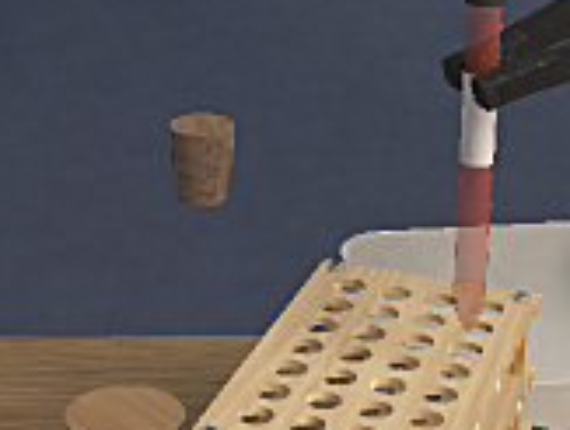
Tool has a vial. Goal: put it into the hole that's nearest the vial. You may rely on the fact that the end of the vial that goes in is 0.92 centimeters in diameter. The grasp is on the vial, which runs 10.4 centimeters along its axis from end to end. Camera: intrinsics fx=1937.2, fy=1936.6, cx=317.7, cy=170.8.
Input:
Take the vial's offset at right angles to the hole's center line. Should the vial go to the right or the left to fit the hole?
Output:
It should go to the left.
